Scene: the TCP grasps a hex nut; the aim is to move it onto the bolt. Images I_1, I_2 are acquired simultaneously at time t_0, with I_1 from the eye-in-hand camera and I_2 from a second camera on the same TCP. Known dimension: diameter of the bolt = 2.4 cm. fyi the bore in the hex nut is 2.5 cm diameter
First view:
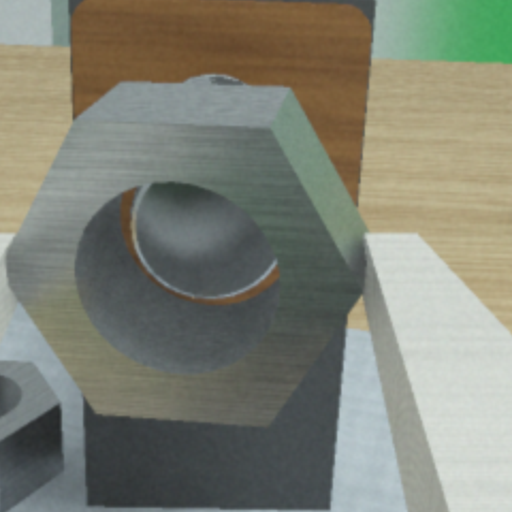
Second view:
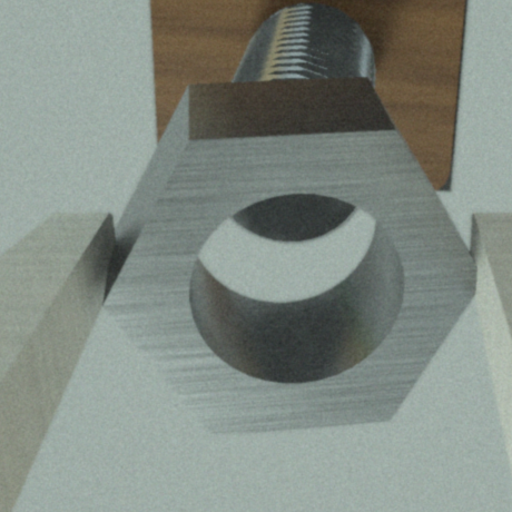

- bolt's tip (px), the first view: (209, 229)
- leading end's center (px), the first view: (208, 223)
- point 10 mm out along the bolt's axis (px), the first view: (208, 255)
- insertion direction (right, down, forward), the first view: [-0.02, -0.41, 0.91]
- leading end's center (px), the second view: (283, 220)
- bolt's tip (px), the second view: (287, 170)
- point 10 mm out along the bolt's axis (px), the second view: (281, 199)
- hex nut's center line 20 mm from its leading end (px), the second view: (298, 291)
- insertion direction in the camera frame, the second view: [0.02, -0.45, 0.89]
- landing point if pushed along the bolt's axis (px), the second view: (288, 197)
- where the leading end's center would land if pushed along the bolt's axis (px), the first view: (209, 204)

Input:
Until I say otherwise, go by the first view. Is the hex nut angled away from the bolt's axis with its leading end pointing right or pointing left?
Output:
right

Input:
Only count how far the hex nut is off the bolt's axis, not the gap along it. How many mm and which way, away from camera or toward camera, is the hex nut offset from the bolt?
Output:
4 mm toward the camera.

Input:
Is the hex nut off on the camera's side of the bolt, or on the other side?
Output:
the camera's side
